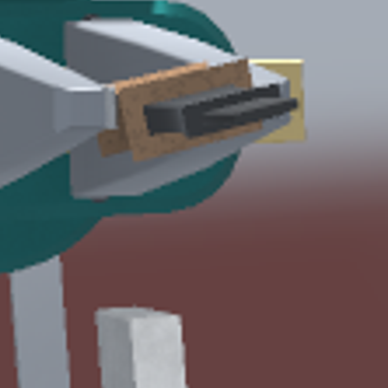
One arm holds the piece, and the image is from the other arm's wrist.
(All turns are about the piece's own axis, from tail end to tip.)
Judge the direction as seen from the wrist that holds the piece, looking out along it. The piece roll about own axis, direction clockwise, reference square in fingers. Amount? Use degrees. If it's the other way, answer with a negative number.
11
